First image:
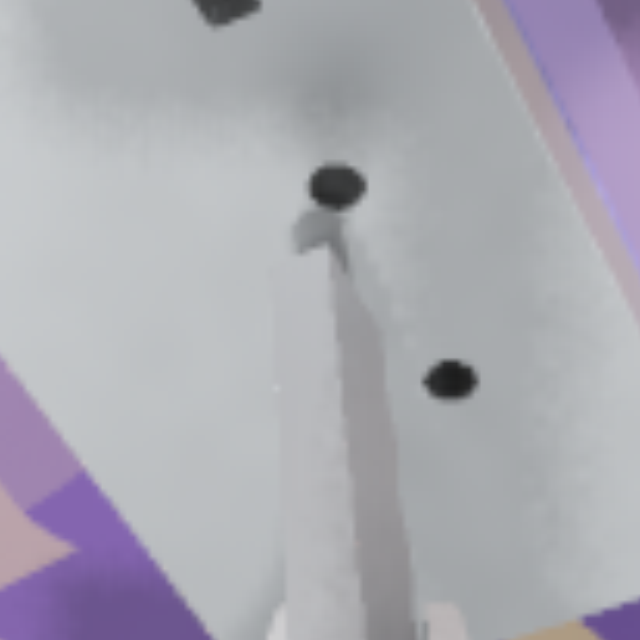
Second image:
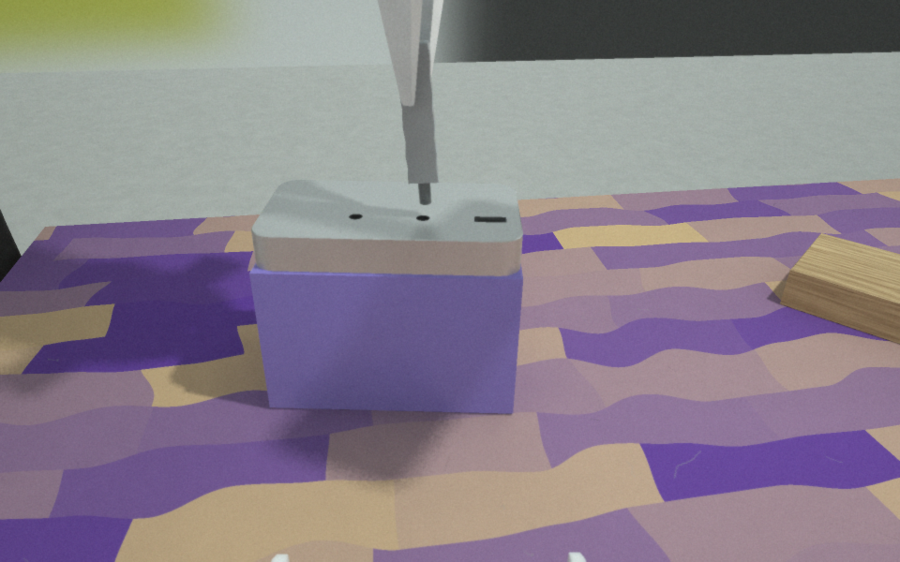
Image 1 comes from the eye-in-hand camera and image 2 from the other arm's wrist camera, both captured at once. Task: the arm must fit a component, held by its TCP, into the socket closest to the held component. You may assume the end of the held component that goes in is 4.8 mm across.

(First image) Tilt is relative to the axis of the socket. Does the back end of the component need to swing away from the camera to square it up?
No

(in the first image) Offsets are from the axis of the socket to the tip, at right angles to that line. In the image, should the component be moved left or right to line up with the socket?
Right

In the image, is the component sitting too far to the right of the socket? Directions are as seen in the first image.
No

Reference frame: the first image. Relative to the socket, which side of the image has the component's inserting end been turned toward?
Left
